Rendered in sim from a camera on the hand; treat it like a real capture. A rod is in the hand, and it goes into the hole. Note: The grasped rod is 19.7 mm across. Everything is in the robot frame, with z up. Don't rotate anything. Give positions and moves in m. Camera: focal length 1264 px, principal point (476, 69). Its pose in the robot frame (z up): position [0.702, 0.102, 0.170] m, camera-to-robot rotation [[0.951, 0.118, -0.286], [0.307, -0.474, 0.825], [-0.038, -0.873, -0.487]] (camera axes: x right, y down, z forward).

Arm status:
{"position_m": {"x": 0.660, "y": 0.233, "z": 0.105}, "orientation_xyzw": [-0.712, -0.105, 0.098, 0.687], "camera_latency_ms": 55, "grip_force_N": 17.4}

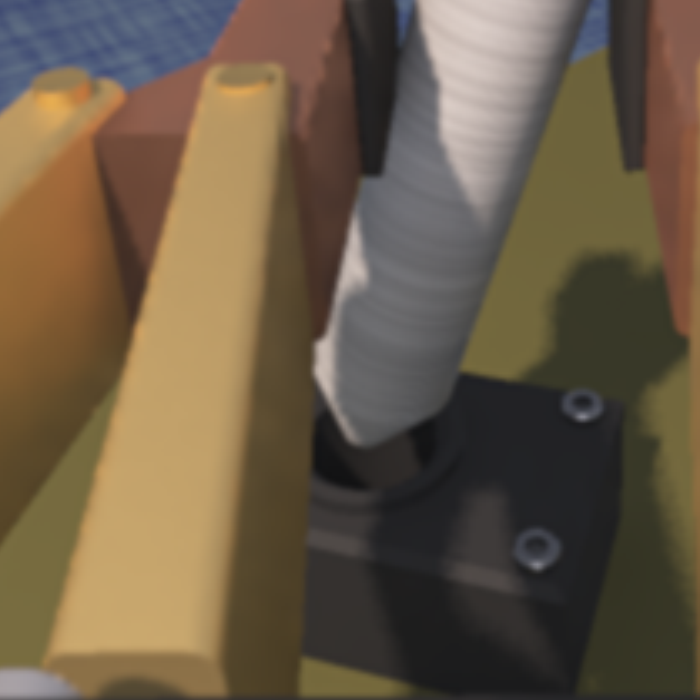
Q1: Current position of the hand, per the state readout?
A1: {"x": 0.660, "y": 0.233, "z": 0.105}
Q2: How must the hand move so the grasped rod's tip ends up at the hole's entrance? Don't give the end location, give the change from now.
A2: {"x": -0.003, "y": 0.009, "z": -0.009}
